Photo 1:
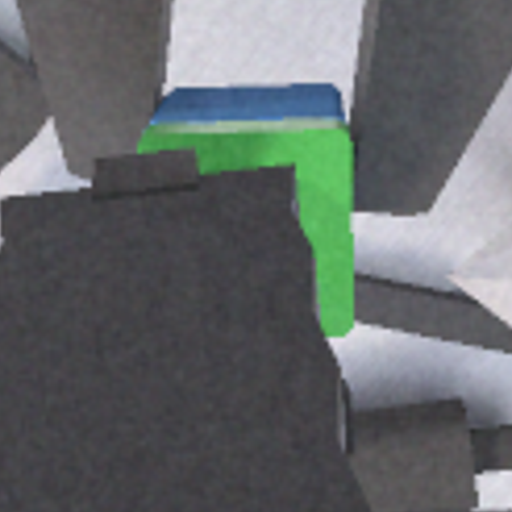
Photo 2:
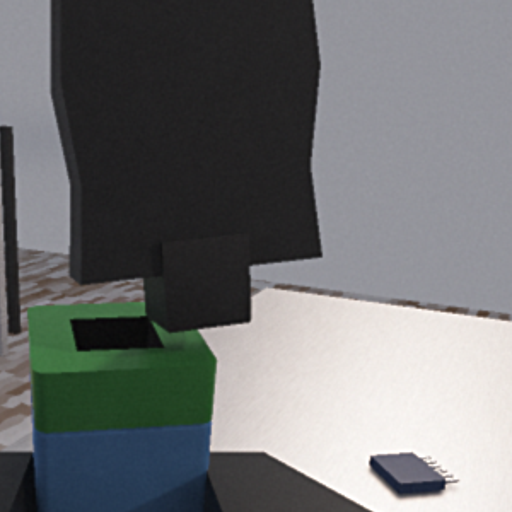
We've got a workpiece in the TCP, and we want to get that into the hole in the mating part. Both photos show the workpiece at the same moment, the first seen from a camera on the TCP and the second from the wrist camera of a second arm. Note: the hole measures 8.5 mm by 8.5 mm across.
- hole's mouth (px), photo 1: (246, 237)
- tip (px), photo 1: (151, 198)
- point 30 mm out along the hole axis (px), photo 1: (232, 336)
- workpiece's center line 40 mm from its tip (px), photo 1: (152, 453)
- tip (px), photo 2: (196, 320)
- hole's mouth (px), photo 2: (114, 332)
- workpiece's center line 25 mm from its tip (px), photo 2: (180, 36)
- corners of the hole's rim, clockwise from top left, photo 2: (69, 318), (148, 315), (164, 347), (76, 351)
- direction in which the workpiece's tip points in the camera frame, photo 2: [0.09, 0.96, 0.26]
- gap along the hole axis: 2.5 mm
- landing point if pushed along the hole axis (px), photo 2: (194, 345)
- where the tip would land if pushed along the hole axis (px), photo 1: (154, 192)

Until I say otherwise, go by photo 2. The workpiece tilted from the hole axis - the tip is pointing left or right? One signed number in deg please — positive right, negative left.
6

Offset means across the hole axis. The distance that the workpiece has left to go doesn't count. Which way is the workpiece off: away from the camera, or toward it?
toward

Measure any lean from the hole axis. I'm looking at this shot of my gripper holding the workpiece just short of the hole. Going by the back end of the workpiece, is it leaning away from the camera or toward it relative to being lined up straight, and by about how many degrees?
Away from the camera, 10°

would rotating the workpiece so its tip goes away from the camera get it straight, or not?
yes
